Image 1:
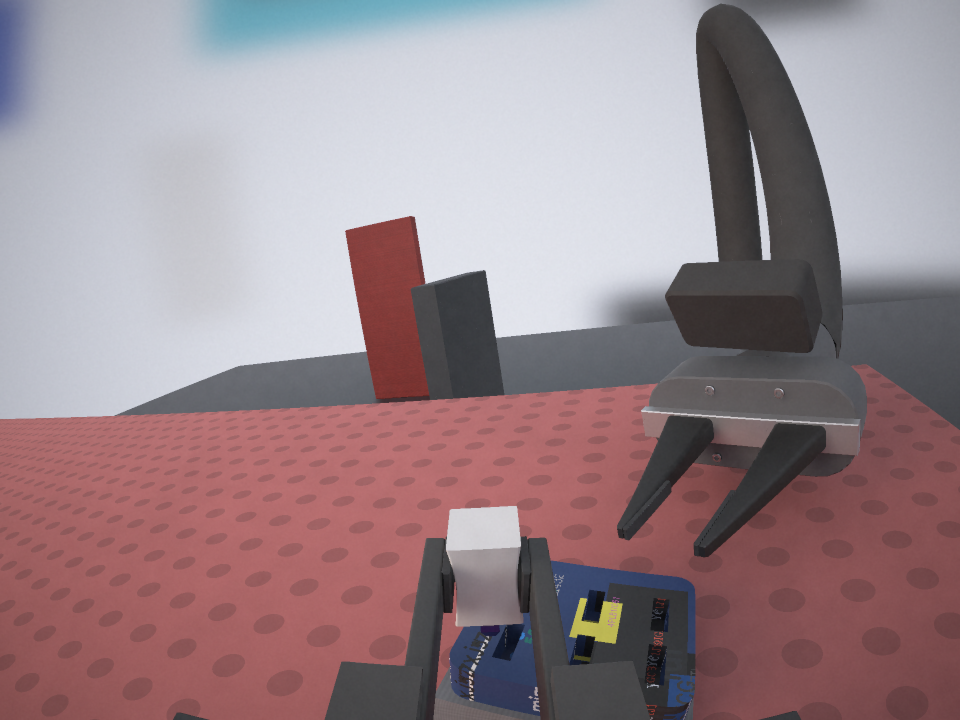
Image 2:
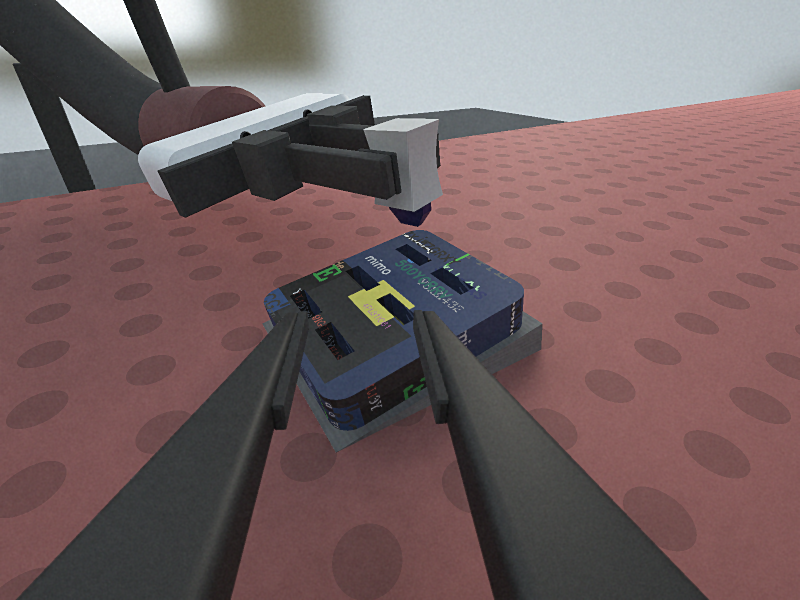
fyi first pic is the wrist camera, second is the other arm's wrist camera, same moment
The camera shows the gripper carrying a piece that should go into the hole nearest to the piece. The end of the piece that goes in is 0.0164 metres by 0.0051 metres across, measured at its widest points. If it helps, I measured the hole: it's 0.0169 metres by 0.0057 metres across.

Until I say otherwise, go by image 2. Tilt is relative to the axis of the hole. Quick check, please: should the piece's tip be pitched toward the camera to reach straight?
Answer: No
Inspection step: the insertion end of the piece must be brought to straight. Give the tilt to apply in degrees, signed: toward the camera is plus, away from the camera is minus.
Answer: -4°
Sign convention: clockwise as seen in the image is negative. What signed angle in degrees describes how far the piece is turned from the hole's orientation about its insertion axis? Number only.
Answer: 18
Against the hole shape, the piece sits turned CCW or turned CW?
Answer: CCW
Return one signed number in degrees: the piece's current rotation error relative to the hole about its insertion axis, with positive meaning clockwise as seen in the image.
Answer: -18
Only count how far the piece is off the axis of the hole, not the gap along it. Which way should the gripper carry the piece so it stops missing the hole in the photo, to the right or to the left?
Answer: It should carry it to the left.
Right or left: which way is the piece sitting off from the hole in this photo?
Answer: right
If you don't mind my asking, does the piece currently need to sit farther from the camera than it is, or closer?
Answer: closer
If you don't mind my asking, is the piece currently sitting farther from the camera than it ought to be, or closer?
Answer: farther
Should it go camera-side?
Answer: Yes.
